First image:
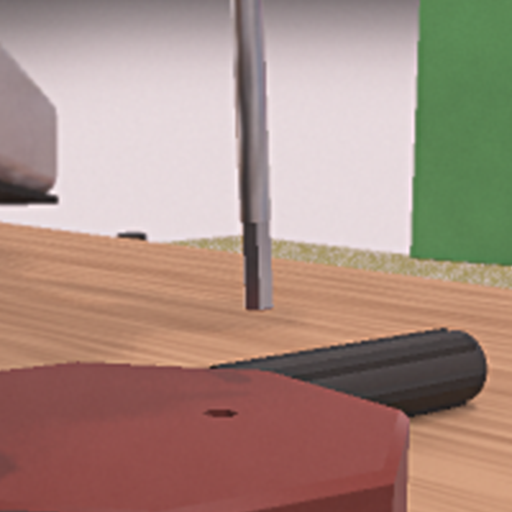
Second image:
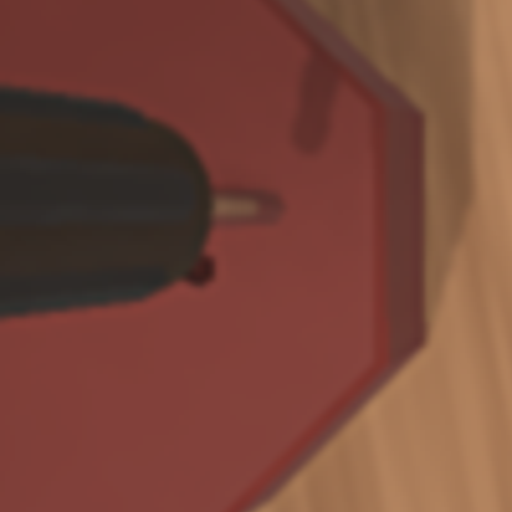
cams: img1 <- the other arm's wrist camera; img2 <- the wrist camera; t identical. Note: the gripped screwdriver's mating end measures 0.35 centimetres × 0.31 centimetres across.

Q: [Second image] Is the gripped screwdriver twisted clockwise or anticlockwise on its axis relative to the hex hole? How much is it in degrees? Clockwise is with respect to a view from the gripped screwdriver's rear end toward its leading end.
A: Unclear from this view: somewhere between 5° anticlockwise and 36° anticlockwise. A closer look or another angle would help.
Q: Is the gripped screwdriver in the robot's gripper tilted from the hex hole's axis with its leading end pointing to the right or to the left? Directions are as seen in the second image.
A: Right
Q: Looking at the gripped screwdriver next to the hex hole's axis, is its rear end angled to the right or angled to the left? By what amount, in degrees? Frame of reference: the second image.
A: Left, 3°
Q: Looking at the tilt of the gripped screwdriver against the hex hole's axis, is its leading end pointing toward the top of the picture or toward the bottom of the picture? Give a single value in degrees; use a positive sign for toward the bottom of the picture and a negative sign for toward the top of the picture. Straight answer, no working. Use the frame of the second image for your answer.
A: +1
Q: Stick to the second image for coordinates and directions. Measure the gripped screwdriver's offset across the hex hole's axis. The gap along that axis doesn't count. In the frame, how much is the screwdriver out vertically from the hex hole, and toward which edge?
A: 6 mm, toward the top edge
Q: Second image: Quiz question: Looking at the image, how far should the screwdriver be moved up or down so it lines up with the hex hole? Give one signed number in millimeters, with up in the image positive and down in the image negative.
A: -6 mm
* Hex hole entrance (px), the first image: (220, 413)
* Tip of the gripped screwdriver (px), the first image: (259, 308)
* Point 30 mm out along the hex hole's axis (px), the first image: (223, 129)
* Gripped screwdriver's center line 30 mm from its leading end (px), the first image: (248, 35)
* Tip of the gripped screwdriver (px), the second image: (268, 207)
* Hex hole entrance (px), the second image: (198, 269)
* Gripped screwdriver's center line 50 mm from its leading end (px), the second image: (78, 206)
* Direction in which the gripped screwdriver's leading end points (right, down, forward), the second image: [0.37, 0.00, 0.93]
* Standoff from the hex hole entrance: 10 mm
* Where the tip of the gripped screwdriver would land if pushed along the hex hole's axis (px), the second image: (289, 206)
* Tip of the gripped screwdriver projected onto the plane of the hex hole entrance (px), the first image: (257, 392)
